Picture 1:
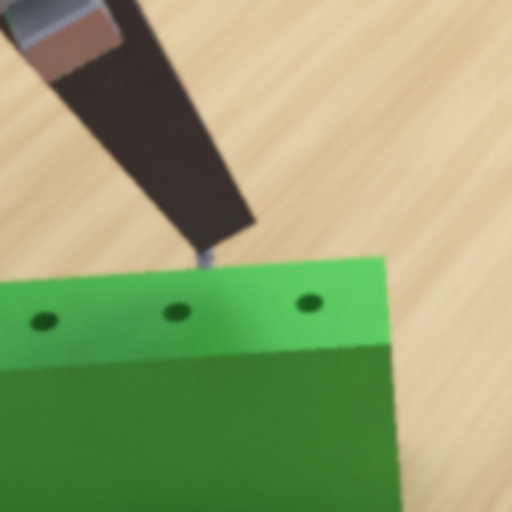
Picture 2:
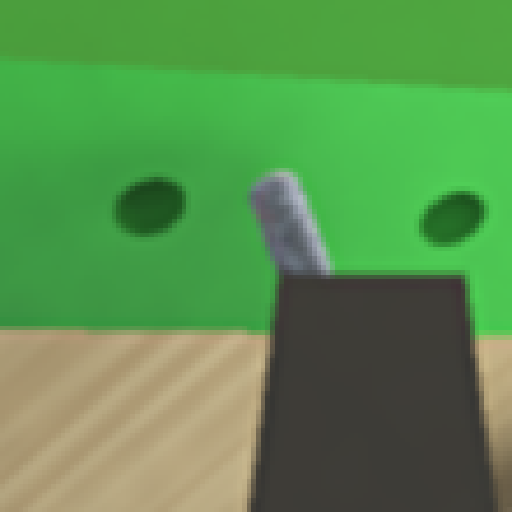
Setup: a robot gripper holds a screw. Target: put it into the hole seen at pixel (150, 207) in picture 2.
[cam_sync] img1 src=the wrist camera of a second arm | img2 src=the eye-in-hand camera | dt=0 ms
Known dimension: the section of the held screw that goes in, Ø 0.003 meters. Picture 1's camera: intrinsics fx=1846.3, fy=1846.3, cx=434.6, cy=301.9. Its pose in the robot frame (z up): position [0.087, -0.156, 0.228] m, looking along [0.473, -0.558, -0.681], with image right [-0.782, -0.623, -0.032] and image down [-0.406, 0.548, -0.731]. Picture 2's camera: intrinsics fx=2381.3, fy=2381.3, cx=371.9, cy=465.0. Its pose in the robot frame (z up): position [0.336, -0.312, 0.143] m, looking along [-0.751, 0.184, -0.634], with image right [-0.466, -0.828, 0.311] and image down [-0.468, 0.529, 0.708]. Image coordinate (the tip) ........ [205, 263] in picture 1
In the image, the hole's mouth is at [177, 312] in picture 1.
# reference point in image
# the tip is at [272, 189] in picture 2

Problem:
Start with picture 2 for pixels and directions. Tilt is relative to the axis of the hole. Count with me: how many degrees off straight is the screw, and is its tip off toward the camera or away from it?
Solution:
8.2 degrees, toward the camera.
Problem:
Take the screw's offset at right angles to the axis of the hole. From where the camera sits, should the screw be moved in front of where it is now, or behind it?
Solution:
behind
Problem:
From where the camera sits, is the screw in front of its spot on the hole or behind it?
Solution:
in front
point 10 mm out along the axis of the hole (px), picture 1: [168, 262]
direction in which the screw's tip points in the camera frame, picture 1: [-0.02, 0.63, 0.78]
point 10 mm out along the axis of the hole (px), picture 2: [196, 323]
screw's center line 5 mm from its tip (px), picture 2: [298, 257]
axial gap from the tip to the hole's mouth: 4.6 mm
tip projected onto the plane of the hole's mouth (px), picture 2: [249, 138]
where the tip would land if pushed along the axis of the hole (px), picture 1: [209, 286]
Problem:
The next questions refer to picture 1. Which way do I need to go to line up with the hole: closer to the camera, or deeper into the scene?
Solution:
Closer to the camera.
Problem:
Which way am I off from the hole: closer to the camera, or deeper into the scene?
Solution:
Deeper into the scene.
